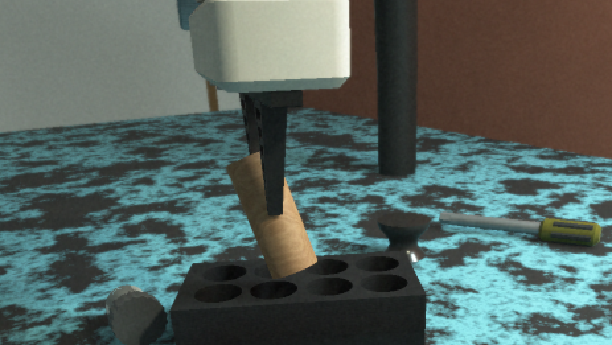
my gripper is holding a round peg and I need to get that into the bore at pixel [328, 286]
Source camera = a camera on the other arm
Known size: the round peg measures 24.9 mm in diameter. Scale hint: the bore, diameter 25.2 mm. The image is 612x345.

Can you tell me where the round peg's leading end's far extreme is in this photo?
(296, 265)

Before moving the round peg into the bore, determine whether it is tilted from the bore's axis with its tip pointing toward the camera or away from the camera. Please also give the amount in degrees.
Toward, 12 degrees

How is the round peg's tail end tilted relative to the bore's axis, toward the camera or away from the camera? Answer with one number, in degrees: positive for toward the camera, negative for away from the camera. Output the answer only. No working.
-12

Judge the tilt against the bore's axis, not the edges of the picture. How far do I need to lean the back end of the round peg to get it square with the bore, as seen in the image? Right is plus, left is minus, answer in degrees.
18°

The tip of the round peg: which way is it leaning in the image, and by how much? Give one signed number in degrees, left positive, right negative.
-18°

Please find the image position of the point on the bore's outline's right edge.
(352, 284)

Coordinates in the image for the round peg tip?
(295, 269)

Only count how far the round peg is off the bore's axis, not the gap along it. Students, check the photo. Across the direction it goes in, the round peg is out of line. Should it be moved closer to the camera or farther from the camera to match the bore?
Farther

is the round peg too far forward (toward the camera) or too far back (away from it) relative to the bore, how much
too far forward, 3.4 mm

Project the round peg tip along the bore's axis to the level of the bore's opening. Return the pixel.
(296, 290)

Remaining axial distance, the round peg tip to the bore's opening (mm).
11.9 mm
